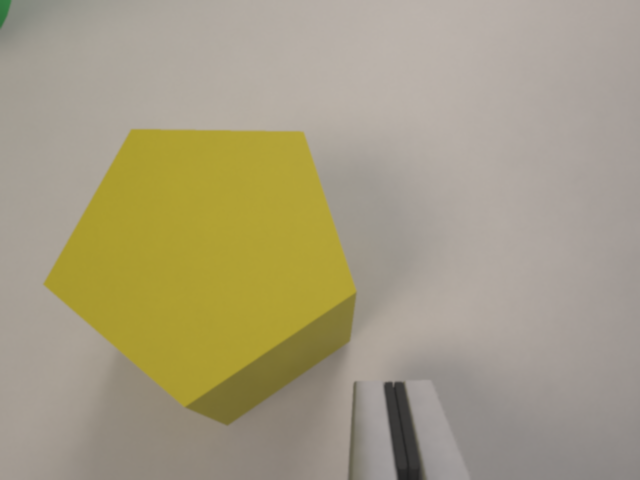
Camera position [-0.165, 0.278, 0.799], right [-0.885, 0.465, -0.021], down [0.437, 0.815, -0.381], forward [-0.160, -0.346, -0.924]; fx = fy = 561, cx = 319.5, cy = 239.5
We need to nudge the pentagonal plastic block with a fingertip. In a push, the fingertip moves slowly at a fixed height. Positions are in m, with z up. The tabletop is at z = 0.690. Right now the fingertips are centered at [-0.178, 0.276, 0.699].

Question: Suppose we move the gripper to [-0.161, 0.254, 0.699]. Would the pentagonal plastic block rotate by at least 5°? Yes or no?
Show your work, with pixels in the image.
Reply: The push goes from [391, 425] to [248, 351].
In the image, it goes mostly left.
The center of mass is at [223, 276]. Projected to the push's height, it's at [230, 288].
The push's line passes below the center of mass.
Pushing left, below the center of mass, turns it clockwise.
Answer: Yes
